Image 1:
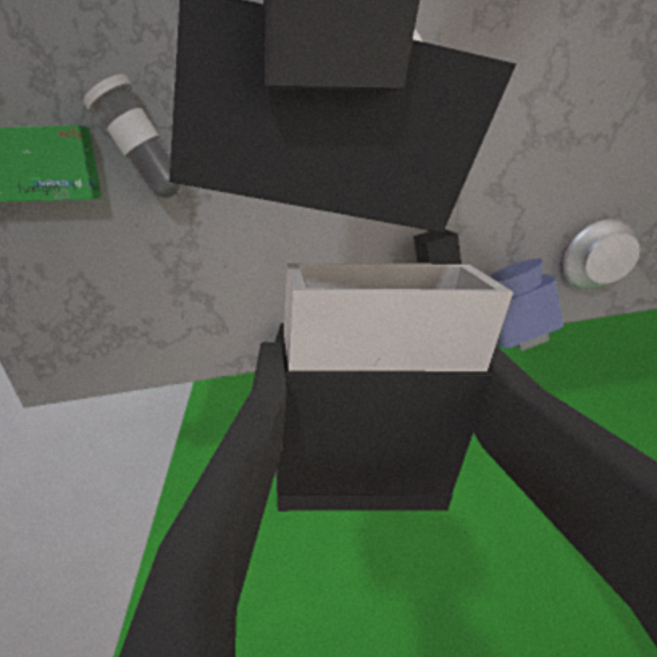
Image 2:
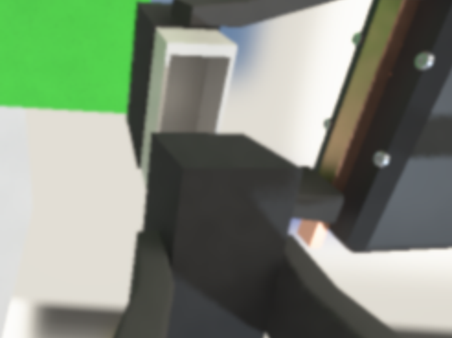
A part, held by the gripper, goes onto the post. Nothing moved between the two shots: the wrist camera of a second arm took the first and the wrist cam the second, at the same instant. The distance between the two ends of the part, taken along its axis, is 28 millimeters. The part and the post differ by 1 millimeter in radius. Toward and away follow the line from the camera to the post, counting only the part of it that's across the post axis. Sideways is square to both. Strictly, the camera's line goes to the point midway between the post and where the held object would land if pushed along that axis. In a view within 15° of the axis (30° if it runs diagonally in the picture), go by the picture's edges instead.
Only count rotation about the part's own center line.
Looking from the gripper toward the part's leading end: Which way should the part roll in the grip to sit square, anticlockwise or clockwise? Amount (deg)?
0°
